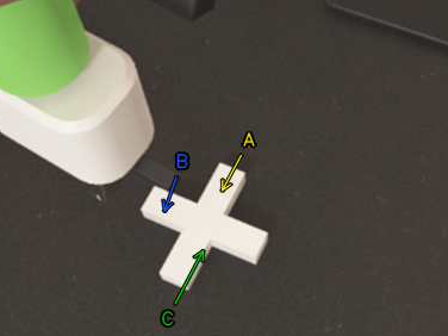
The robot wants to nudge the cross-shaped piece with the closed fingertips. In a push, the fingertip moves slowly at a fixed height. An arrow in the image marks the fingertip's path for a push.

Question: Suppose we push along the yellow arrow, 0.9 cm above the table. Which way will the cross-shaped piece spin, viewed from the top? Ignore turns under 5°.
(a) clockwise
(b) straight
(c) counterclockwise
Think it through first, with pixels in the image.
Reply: The push goes from (241, 154) to (222, 190).
In the image, it goes mostly down.
The center of mass is at (204, 224).
The push's line passes through the center of mass.
Pushing down, through the center of mass, slides it with almost no turn.
Answer: b
